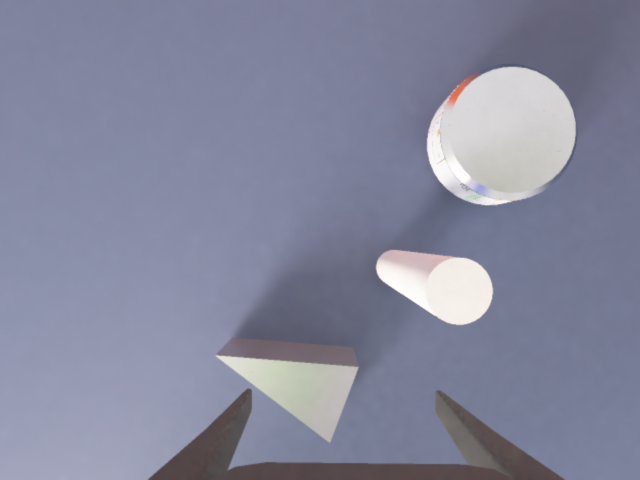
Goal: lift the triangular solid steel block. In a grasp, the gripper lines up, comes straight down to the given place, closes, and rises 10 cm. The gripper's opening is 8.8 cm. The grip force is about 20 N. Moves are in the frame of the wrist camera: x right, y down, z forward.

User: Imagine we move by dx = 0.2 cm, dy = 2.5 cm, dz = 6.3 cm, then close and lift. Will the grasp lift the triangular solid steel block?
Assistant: No.

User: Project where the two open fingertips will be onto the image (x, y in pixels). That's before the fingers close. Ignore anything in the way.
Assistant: (273, 392) and (406, 393)

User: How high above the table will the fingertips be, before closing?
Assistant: 1.7 cm
